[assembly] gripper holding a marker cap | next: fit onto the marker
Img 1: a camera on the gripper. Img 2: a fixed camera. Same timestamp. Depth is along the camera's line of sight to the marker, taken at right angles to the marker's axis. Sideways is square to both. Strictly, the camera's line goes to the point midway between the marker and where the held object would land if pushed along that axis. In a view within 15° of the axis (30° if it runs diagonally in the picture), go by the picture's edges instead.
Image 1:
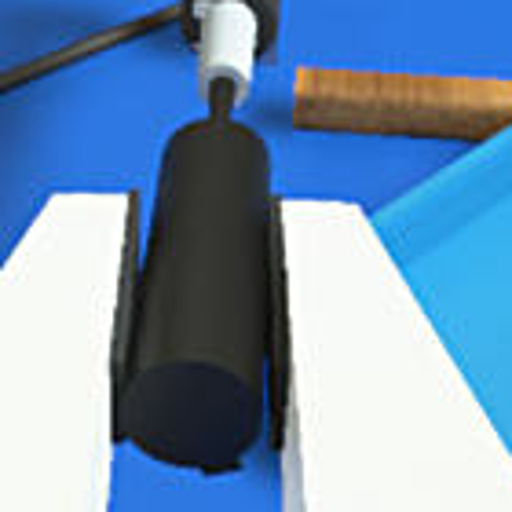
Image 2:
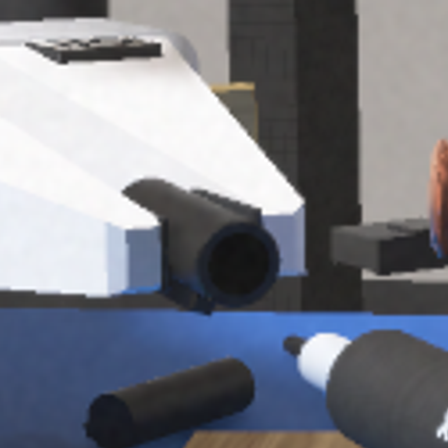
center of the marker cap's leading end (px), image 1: [216, 163]
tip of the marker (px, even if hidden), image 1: [218, 135]
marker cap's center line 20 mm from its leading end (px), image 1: [202, 293]
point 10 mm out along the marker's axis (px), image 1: [213, 188]
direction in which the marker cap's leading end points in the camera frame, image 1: [0.10, -0.54, 0.84]
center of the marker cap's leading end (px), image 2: [239, 264]
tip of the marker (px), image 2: [291, 343]
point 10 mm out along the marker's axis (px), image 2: [260, 328]
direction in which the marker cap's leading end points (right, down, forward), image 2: [0.46, 0.11, -0.88]
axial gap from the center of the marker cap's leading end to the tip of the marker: 16 mm
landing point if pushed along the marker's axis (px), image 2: [286, 285]
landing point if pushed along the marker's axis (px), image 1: [223, 81]
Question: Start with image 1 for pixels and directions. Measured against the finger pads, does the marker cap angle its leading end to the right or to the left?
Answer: right
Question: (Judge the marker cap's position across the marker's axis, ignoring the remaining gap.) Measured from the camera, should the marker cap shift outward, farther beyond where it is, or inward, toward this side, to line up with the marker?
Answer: Outward
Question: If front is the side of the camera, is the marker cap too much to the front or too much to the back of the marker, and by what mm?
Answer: Too much to the front, 7 mm.
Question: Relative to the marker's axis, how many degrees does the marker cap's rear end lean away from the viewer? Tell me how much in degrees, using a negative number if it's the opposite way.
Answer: -2
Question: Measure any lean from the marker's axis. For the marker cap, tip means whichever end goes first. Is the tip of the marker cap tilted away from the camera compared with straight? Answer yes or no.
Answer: yes
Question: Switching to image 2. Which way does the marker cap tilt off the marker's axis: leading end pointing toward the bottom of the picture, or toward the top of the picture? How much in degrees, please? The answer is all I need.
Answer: down, 1°
